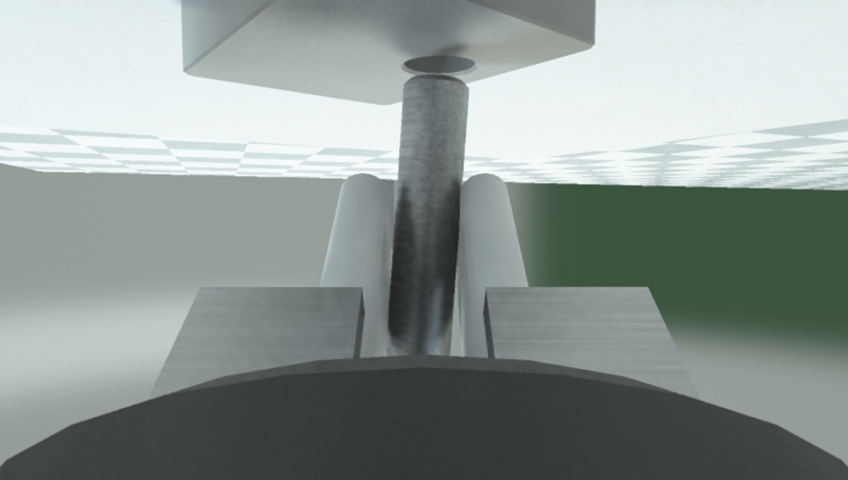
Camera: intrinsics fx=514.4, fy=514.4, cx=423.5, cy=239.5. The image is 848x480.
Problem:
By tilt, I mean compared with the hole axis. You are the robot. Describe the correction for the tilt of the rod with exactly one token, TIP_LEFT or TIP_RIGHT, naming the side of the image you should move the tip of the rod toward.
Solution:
TIP_LEFT
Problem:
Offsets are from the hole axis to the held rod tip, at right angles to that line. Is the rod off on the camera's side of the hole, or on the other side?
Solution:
the camera's side
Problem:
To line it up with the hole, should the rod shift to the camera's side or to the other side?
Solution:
the other side
